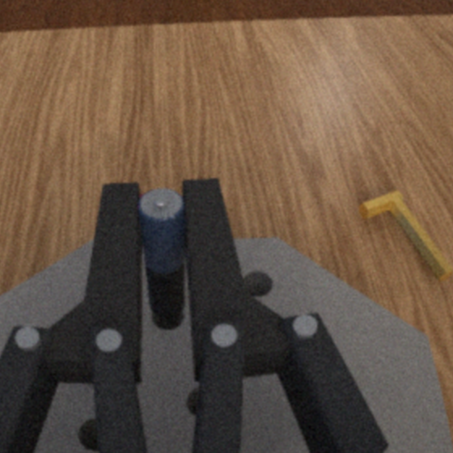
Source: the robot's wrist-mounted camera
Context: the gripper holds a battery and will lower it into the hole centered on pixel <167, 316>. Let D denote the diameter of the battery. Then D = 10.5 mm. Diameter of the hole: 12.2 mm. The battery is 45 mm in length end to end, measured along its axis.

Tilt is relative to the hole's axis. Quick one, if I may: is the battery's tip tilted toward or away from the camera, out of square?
Toward

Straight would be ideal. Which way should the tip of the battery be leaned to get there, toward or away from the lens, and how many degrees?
Away from the lens, 3.9°

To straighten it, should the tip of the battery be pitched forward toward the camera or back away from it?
The tip should be pitched back away from the camera.

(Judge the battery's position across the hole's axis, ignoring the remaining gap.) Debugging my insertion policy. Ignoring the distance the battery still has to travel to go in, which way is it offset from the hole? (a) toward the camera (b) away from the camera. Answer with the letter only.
a

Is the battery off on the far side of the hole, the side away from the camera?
No

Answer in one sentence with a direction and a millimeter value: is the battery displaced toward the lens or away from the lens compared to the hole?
It is displaced 14.6 mm toward the lens.
